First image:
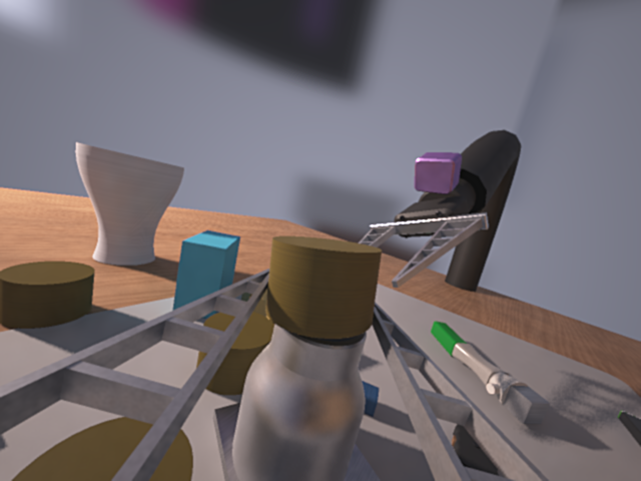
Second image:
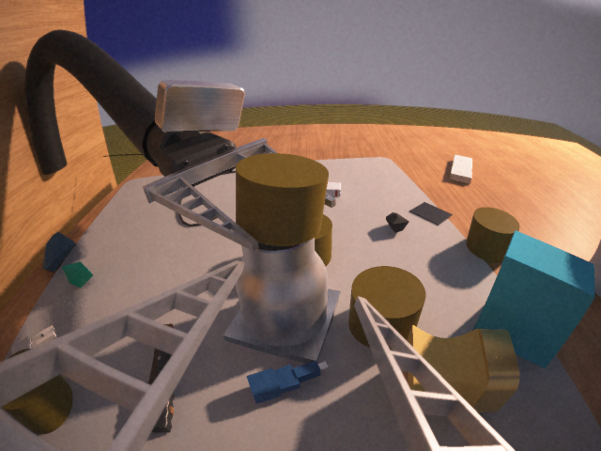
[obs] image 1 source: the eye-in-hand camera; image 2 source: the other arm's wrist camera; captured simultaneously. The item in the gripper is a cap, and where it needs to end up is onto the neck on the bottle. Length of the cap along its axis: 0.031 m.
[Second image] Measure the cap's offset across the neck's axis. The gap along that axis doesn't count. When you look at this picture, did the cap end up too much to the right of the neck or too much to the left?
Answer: right

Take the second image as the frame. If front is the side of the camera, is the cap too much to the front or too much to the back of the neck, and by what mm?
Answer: Too much to the back, 2.3 mm.

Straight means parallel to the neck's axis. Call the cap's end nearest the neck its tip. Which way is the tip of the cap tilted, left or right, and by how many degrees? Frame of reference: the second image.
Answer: Left, 7.7 degrees

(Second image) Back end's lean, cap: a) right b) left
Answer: a
